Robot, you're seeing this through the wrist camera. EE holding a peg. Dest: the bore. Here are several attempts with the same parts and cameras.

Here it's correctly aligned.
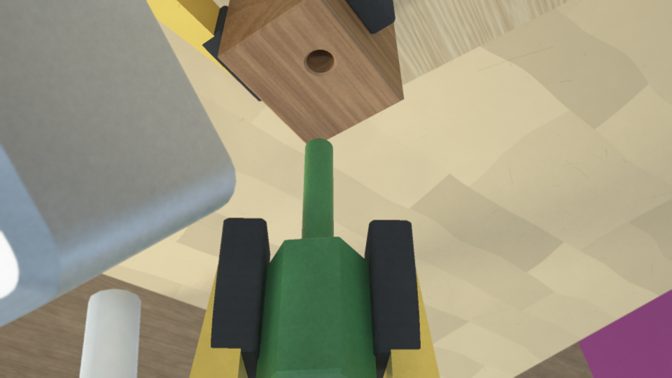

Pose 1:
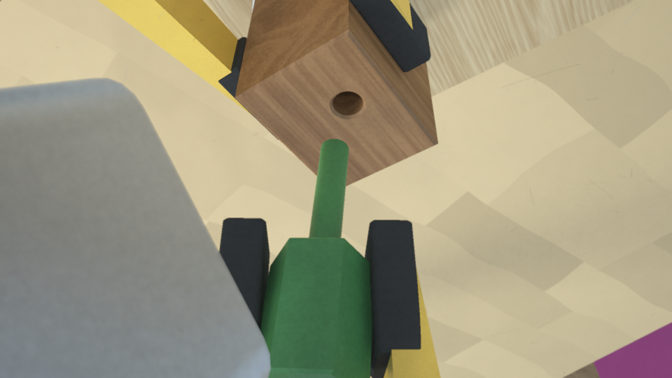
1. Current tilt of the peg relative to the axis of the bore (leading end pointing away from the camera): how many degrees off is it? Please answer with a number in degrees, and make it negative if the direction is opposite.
0.1
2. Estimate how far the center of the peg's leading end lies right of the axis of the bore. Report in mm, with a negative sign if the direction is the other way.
-2.6
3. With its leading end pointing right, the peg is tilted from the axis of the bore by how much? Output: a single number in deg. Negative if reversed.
3.5
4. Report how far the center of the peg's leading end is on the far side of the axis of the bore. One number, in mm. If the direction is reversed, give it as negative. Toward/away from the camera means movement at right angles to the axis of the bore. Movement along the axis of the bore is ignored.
1.8
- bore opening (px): (347, 105)
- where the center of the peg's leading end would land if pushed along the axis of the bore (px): (336, 111)

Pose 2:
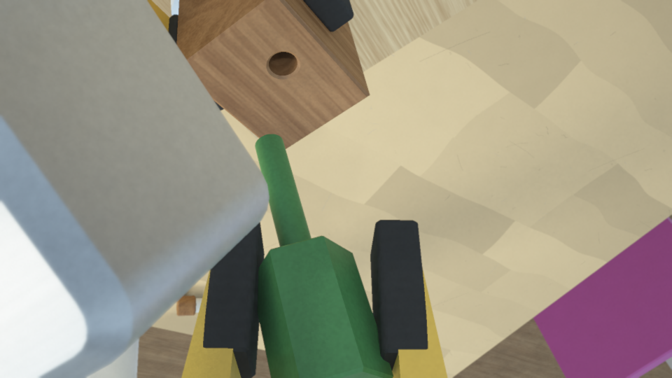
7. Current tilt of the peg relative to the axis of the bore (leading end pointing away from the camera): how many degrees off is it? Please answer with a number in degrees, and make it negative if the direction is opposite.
-5.2
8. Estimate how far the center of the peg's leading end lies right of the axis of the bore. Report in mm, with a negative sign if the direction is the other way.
-5.4
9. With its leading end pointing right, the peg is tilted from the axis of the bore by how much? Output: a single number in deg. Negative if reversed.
-6.5
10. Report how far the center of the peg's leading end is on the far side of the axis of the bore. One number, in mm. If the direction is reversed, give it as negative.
-0.4
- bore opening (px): (283, 65)
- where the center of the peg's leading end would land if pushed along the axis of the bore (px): (260, 66)

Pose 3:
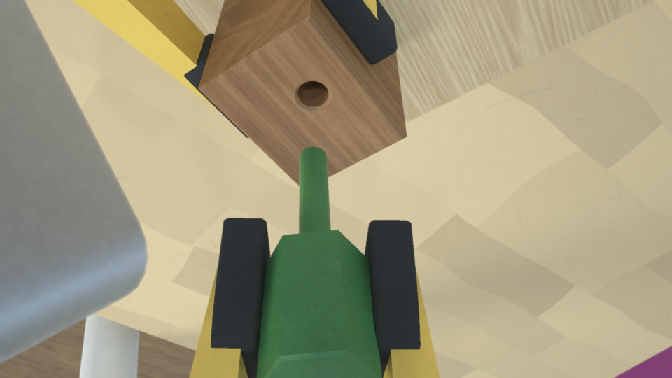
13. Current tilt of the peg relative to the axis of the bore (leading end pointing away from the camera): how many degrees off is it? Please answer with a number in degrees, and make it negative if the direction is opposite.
2.8
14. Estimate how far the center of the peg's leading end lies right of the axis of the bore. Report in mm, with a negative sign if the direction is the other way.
0.7
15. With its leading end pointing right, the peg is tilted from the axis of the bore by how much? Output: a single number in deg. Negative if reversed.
-2.6
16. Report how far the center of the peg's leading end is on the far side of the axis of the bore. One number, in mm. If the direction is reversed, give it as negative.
7.5
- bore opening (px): (313, 95)
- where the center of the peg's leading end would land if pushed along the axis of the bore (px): (314, 123)
